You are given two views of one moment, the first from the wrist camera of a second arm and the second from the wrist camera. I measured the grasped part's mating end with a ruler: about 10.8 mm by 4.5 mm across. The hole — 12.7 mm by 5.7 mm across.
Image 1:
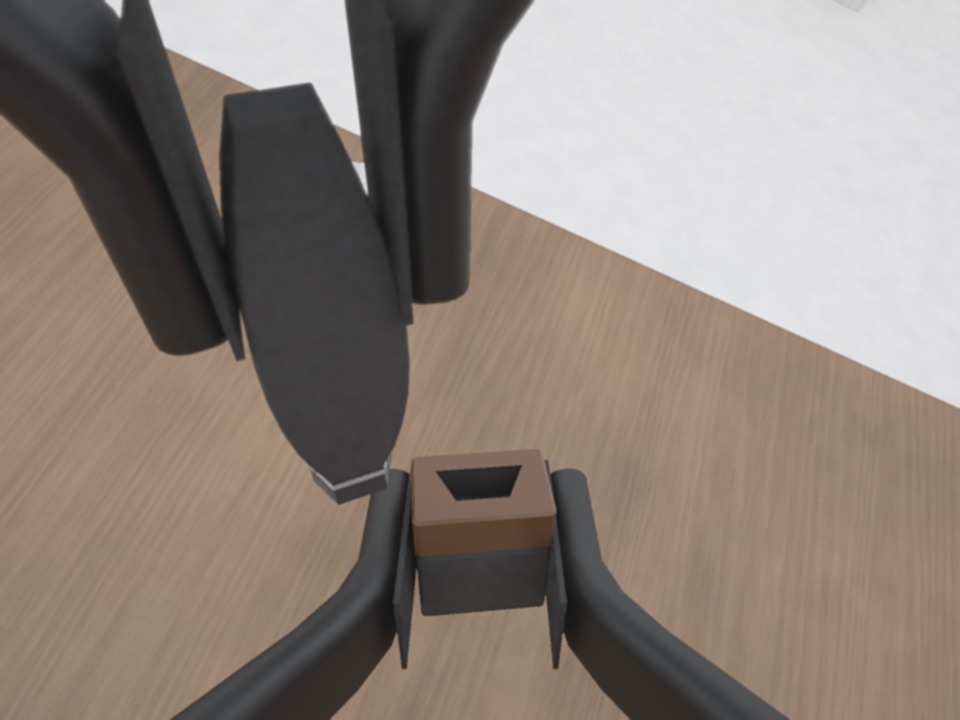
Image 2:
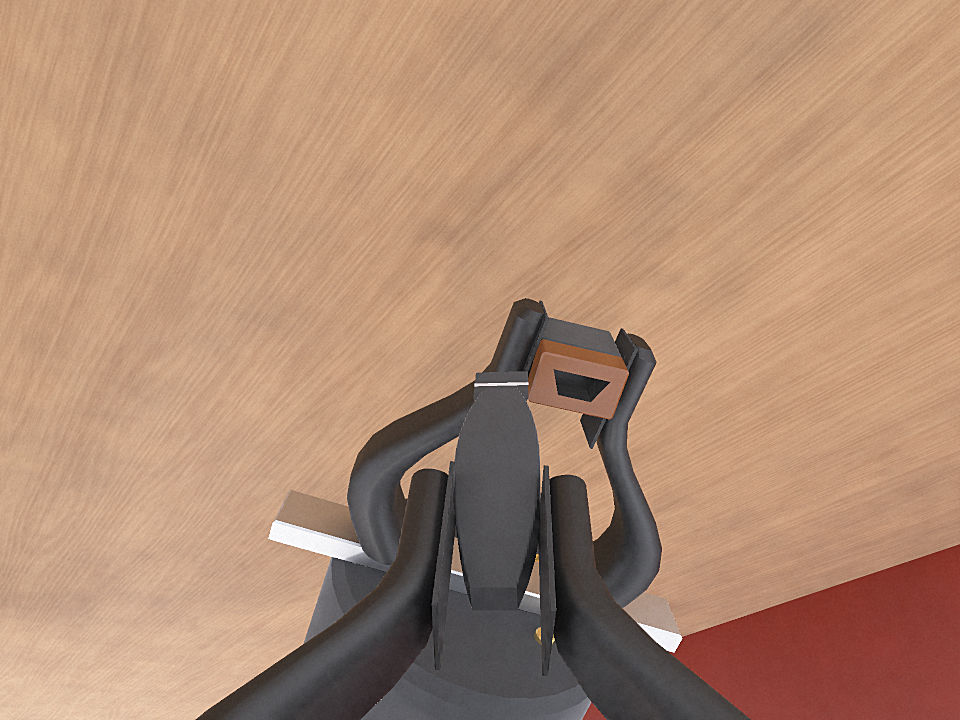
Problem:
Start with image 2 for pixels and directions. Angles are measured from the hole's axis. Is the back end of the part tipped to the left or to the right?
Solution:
left
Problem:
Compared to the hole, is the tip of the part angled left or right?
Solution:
Right.
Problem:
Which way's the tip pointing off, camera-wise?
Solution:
Toward the camera.
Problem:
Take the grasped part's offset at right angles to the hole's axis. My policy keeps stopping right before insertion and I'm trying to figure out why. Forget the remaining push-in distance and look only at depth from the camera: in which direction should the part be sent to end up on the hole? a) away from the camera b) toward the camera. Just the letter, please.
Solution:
a
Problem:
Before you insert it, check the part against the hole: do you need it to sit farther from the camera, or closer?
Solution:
Farther
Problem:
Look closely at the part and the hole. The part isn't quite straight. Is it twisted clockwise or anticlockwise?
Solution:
anticlockwise
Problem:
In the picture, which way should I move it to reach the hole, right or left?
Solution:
right
